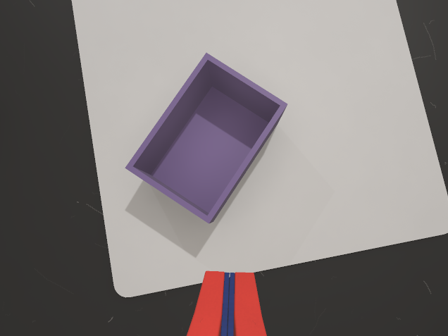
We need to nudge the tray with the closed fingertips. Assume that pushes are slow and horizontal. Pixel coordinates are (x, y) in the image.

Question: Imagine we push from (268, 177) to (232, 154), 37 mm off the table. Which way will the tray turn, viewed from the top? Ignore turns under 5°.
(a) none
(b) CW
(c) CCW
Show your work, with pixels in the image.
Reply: In the image, it goes mostly left.
The center of mass is at (210, 145). Projected to the push's height, it's at (208, 139).
The push's line passes through the center of mass.
Pushing left, through the center of mass, slides it with almost no turn.
Answer: a
